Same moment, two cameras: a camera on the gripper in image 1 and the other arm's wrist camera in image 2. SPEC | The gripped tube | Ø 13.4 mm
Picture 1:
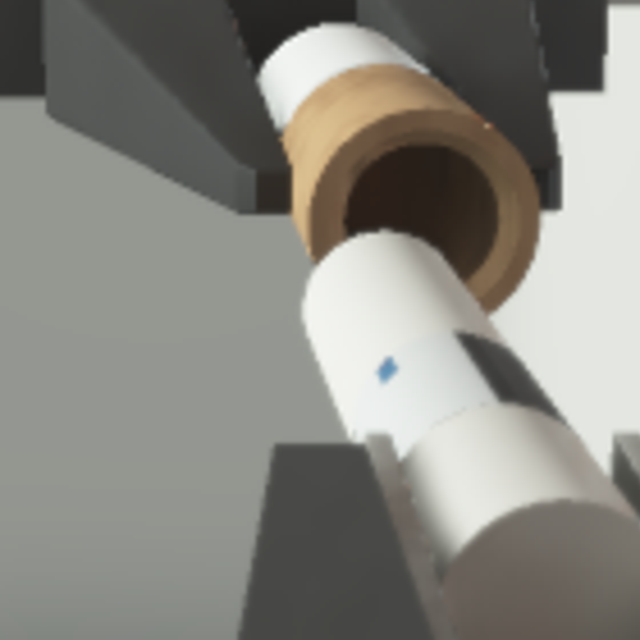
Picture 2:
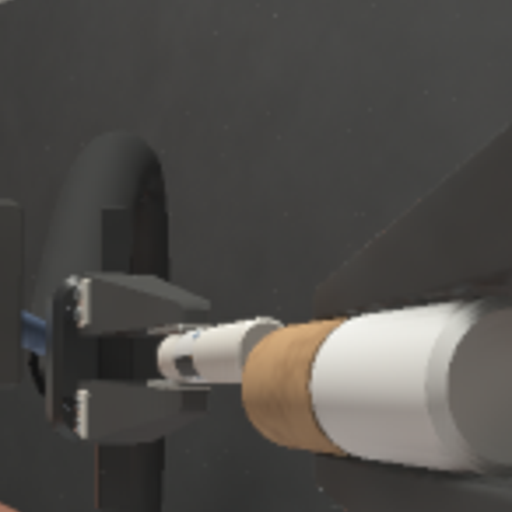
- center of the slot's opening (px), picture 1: (424, 224)
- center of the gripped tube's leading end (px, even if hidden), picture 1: (380, 305)
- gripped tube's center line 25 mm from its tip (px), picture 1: (439, 409)
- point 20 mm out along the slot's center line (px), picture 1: (470, 283)
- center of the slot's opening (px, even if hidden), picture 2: (298, 386)
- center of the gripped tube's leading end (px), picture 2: (267, 350)
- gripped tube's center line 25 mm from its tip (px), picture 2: (223, 354)
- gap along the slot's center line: 19.1 mm
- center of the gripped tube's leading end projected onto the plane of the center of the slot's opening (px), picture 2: (308, 346)
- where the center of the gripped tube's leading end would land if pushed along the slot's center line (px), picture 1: (347, 246)
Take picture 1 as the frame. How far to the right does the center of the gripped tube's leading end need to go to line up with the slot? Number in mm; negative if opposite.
7.5
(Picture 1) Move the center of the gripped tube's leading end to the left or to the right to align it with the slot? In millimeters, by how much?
7.5 mm right
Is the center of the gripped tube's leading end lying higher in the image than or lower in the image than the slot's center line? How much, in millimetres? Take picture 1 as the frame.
2.1 mm lower
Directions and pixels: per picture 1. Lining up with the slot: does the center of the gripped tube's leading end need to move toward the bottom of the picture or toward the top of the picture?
up
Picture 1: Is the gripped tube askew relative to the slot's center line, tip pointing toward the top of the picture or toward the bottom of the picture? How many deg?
0°
